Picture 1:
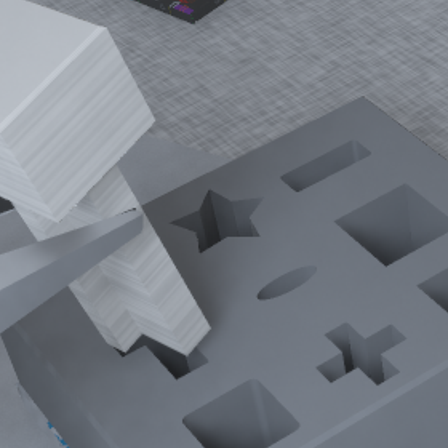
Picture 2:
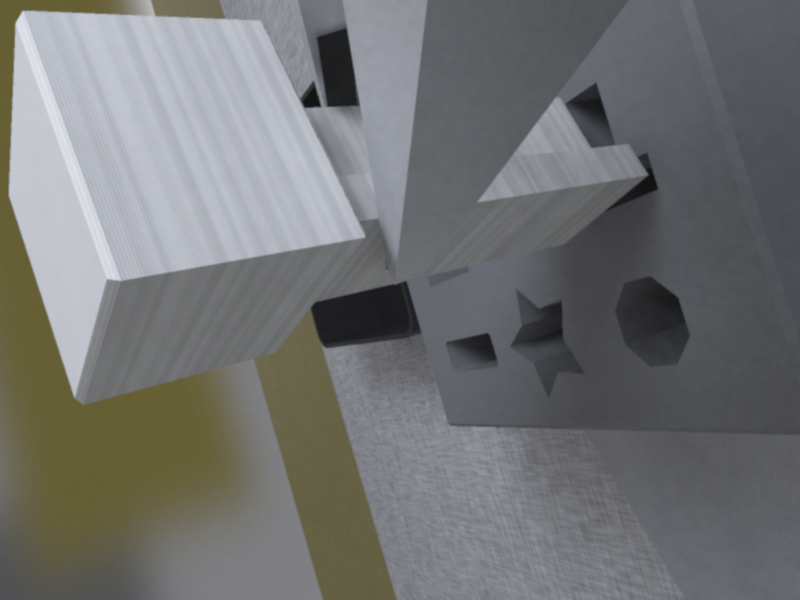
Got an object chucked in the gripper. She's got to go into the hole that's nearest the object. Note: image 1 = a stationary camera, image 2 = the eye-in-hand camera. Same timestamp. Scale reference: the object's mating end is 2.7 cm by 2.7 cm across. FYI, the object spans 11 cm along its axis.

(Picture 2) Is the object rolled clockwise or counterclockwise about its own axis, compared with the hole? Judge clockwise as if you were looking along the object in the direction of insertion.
Counterclockwise
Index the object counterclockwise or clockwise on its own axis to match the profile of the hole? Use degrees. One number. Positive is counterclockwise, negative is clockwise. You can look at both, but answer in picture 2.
-16
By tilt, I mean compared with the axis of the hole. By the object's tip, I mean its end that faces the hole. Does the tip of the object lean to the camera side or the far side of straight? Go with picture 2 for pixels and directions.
It leans to the far side, by 11°.
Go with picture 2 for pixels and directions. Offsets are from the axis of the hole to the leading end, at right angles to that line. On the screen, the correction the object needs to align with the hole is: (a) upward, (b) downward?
(a) upward
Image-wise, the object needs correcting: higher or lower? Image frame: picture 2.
Higher
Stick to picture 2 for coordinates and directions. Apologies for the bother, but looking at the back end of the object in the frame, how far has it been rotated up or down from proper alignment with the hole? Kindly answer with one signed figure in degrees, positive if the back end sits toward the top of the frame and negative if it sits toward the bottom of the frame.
+3°
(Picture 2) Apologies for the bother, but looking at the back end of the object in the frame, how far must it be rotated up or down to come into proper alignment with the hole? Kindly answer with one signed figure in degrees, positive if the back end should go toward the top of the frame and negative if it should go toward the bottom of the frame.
-3°
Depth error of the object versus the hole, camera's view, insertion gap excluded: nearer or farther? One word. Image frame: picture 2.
farther
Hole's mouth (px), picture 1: (170, 346)
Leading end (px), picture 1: (168, 327)
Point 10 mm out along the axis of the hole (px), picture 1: (163, 322)
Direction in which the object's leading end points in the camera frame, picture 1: [0.24, 0.59, 0.77]
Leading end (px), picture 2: (575, 161)
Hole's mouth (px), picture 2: (597, 150)
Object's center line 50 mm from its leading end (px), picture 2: (401, 183)
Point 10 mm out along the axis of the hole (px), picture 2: (562, 156)
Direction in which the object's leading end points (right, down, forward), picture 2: [0.79, -0.20, 0.59]
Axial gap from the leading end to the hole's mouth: 6 mm
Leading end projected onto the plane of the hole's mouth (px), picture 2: (595, 157)
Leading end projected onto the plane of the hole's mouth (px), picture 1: (171, 341)
